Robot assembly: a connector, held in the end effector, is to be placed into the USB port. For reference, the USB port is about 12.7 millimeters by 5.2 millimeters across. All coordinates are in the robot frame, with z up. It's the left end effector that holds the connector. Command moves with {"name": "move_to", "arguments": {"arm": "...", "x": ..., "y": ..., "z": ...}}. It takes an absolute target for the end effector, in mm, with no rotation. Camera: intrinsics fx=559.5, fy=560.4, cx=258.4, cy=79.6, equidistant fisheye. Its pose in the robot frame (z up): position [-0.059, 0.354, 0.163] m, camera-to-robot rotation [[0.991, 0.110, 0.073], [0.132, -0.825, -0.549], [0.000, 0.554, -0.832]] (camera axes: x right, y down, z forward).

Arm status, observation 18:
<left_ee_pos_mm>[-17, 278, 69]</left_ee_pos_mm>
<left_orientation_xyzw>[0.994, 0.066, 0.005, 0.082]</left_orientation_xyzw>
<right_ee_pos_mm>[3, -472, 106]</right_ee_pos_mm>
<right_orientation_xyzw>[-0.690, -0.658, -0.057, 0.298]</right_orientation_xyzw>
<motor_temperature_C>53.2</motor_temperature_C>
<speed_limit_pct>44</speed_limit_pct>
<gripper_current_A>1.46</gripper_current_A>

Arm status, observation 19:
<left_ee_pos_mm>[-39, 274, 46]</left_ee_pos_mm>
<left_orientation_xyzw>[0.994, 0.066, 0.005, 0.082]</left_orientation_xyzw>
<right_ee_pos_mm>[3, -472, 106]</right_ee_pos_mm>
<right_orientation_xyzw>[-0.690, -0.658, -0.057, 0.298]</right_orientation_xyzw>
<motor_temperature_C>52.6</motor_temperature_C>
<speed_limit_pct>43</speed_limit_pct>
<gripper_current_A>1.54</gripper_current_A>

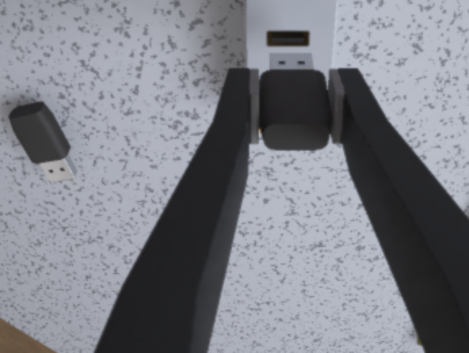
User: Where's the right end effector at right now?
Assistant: [3, -472, 106]
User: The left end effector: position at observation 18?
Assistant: [-17, 278, 69]
